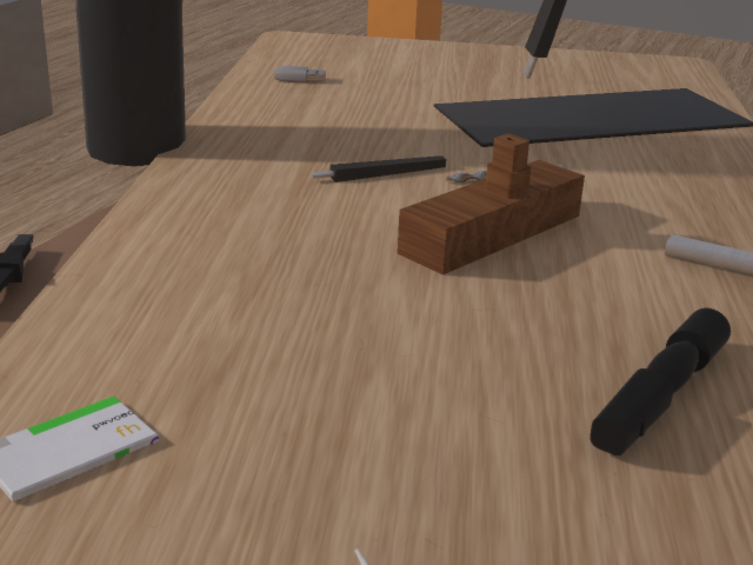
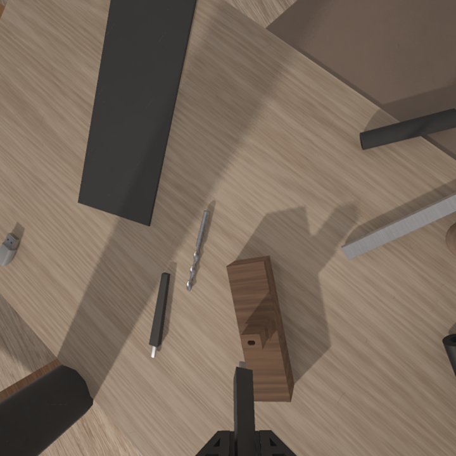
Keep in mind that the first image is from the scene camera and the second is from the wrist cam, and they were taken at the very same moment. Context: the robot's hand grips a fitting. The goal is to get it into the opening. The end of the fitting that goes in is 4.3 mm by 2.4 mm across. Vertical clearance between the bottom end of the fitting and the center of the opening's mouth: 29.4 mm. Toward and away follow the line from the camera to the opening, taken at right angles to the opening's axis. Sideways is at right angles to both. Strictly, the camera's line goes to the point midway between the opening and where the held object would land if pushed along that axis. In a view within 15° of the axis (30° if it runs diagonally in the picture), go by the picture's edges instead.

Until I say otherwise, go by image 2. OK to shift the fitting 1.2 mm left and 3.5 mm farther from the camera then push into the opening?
No. Swing the fitting's back end 13° left and 10° farther from the camera, pivoting on its tip. Turn it 23° counterclockwise, as seen from its back end. Then make that move, and guide it straight in.
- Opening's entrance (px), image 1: [511, 139]
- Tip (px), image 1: [526, 76]
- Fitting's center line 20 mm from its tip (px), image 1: [542, 35]
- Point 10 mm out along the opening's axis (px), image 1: [514, 118]
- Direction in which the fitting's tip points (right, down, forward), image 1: [-0.24, 0.75, 0.62]
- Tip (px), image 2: [242, 363]
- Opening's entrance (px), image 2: [251, 342]
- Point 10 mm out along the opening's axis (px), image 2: [247, 350]
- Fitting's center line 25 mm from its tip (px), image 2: [243, 390]
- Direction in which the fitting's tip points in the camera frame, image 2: [0.03, -0.04, 1.00]
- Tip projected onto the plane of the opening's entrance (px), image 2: [255, 339]
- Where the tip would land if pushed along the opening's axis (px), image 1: [520, 140]
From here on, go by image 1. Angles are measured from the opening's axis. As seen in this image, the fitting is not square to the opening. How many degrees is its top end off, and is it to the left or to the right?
13 degrees, to the right
